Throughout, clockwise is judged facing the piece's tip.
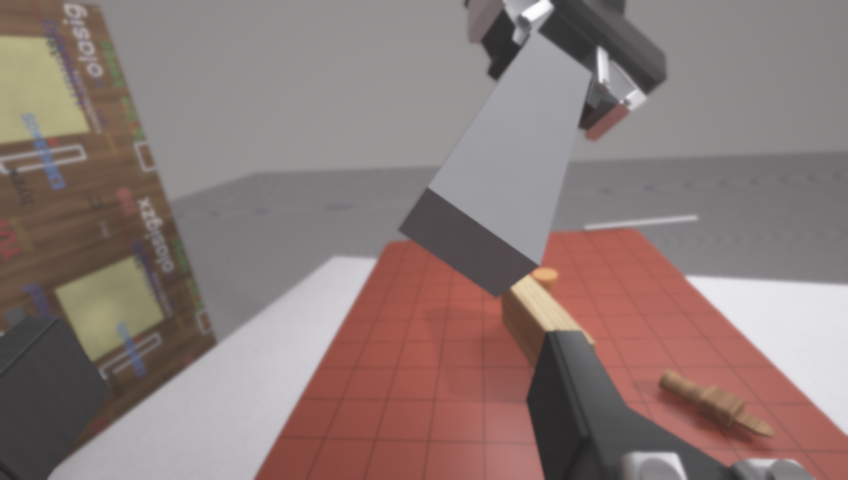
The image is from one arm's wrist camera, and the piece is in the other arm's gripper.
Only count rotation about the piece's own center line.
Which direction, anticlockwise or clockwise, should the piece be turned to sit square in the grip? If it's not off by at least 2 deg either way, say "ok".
clockwise

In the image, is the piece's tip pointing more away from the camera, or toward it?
toward
